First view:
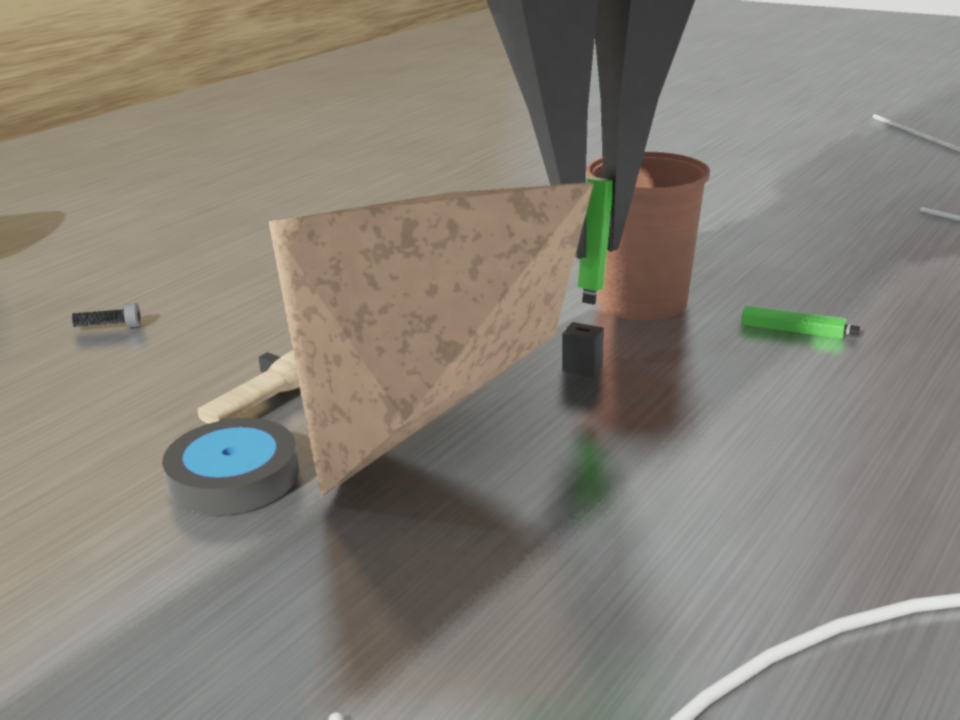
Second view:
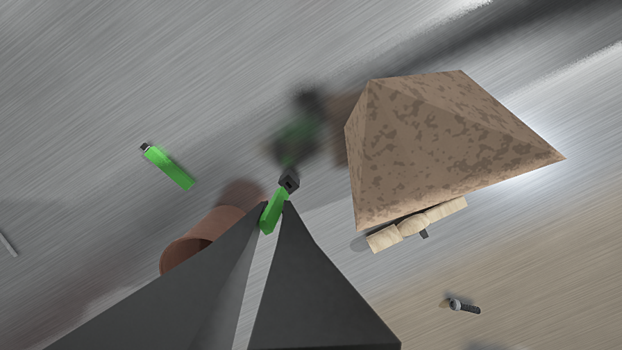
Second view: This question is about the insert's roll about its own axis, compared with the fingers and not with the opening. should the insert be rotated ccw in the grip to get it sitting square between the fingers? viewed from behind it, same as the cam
no
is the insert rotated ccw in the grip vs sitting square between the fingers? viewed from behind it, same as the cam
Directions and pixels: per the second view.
yes
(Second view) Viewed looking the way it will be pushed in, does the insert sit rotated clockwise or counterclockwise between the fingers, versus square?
counterclockwise
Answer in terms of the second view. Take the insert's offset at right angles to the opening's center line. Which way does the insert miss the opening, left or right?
left
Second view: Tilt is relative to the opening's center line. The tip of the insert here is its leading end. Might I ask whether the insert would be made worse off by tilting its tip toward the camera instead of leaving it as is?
Yes
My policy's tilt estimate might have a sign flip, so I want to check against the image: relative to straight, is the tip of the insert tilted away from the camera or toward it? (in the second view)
The tip is tilted toward the camera.
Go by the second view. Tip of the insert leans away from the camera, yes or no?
No
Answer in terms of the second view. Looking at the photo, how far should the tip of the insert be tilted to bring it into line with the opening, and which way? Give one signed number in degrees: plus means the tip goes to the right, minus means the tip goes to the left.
-7°
